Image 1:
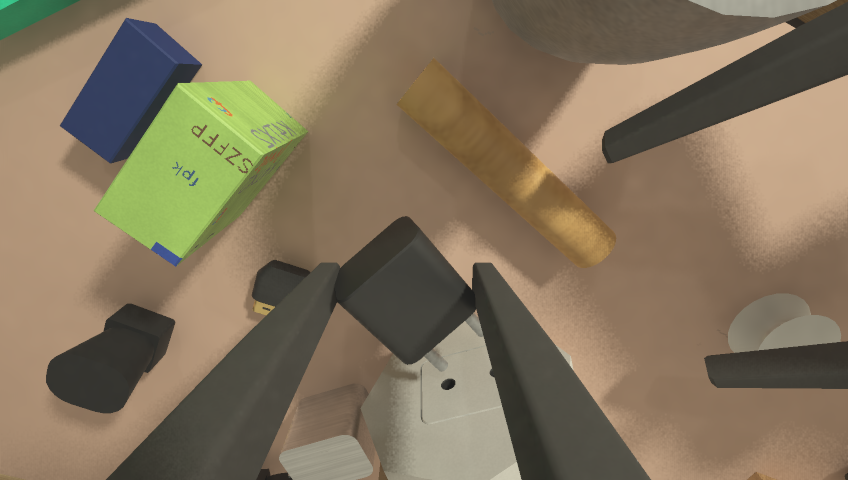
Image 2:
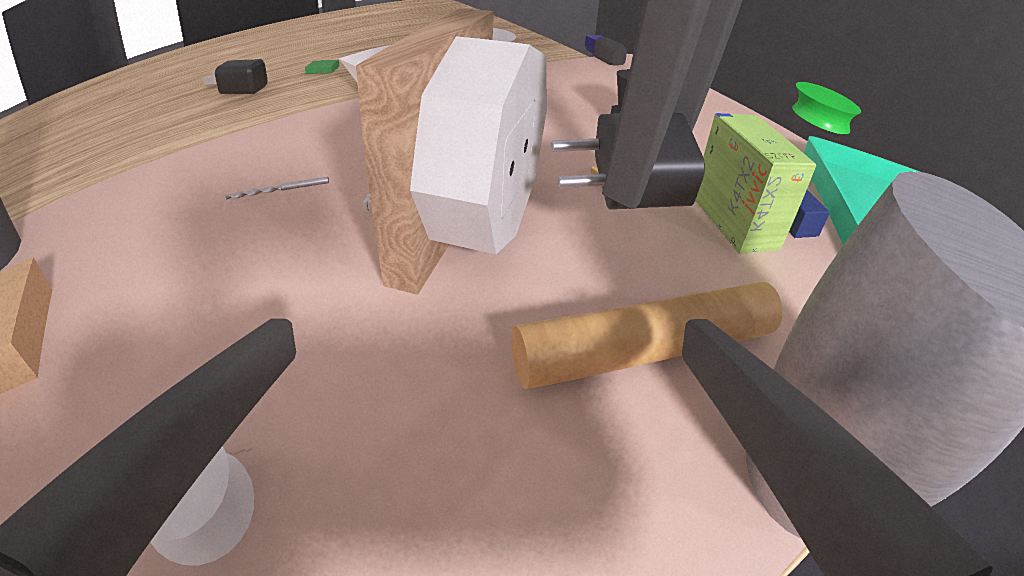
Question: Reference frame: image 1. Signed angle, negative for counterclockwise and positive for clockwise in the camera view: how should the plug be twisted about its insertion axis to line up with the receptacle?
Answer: 15.5°
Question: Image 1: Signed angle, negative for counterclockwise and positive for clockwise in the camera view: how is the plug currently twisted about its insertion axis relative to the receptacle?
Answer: -15.5°
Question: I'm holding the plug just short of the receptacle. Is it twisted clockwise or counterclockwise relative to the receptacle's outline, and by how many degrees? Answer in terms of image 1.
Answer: Counterclockwise, 15.5 degrees.
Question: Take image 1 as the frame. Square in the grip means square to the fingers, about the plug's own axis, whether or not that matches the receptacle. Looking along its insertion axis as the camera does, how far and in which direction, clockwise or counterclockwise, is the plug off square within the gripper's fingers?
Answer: It's 19.9° counterclockwise off square in the fingers.
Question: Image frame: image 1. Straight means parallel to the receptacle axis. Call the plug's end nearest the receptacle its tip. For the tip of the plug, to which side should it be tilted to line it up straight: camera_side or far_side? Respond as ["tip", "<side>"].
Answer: ["tip", "camera_side"]
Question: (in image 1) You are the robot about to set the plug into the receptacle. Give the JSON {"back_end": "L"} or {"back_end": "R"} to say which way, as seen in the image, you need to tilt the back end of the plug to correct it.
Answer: {"back_end": "R"}
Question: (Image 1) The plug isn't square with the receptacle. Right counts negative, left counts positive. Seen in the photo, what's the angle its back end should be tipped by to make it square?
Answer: -19.9°
